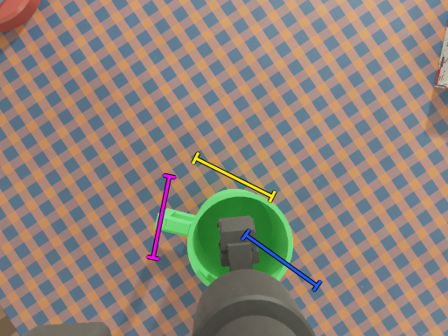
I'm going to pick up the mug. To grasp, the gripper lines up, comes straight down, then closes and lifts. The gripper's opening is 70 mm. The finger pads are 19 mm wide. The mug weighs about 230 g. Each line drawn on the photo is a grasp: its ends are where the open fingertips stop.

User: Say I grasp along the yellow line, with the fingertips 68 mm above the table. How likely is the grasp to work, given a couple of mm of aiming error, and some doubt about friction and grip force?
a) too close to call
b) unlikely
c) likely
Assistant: b
